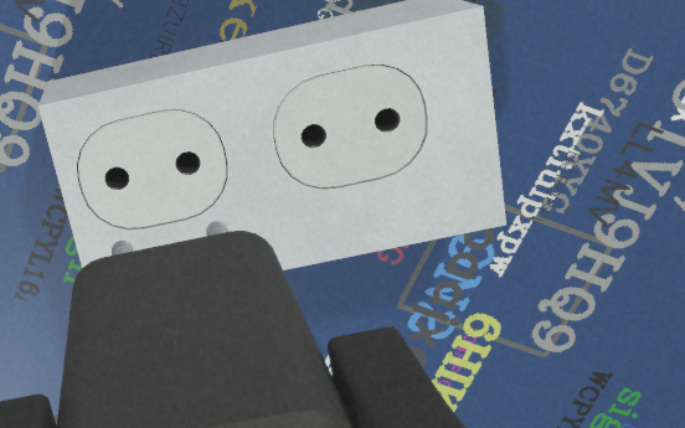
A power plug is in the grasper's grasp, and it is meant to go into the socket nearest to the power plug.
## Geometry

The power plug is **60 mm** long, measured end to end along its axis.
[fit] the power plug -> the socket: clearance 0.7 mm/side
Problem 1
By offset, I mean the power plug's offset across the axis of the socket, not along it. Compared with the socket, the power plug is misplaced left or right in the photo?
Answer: Right
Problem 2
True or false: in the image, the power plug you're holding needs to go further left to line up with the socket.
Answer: True
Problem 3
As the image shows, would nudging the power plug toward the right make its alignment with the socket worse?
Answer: Yes
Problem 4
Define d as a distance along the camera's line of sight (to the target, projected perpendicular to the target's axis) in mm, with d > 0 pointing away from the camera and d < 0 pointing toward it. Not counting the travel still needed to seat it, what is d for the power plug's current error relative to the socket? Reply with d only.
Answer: -3.0
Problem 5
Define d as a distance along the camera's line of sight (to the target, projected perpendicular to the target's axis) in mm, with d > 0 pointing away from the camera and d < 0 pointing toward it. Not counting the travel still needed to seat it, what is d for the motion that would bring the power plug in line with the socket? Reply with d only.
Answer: 3.0
